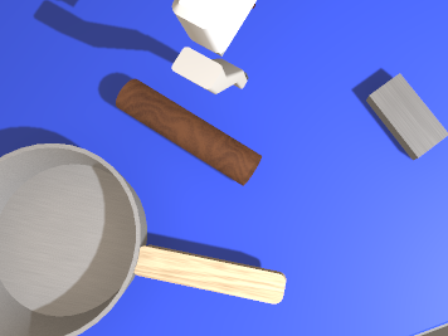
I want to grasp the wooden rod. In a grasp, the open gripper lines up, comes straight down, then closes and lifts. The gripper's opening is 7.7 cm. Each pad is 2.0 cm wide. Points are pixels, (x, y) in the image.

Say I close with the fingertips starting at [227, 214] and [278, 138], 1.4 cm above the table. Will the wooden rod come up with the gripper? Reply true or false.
true
